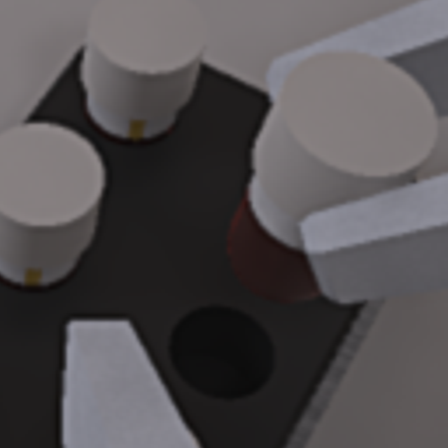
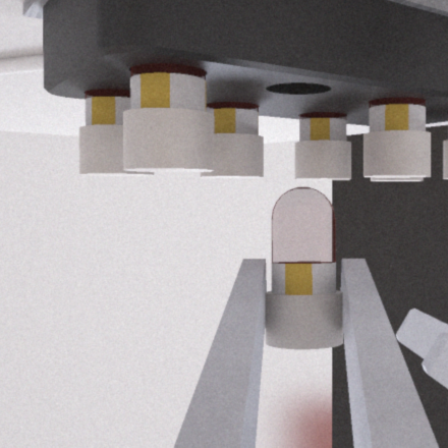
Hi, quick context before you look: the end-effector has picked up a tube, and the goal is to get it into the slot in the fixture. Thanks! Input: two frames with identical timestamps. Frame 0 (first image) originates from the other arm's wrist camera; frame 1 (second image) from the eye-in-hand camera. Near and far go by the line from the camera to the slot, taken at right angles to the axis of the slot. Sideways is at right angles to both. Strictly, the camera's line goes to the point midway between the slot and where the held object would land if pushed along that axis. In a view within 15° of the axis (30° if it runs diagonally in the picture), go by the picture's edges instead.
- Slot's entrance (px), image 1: [222, 351]
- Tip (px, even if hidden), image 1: [270, 274]
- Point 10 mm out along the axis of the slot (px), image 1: [231, 324]
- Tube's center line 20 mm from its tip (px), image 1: [306, 208]
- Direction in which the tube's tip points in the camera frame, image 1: [-0.05, 0.56, 0.83]
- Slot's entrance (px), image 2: [298, 88]
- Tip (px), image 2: [302, 187]
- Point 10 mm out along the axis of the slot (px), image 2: [298, 122]
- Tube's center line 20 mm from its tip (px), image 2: [303, 255]
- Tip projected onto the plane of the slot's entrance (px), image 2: [303, 87]
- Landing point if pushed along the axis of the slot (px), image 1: [238, 357]

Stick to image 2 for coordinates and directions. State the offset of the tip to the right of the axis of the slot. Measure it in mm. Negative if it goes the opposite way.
1

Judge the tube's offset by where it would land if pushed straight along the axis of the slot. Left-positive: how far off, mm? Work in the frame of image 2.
-1 mm

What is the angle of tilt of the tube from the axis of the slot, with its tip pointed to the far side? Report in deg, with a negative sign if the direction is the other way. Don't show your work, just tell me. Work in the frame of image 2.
4

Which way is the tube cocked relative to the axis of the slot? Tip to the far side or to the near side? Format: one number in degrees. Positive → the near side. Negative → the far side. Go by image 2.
-4

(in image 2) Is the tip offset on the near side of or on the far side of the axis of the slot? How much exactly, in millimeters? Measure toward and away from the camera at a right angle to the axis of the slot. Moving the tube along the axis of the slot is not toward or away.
3 mm to the near side

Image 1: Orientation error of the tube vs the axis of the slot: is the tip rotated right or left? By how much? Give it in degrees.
4° left

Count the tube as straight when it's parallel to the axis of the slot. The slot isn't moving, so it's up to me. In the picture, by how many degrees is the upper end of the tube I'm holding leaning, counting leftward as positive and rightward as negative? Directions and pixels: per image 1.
-4°
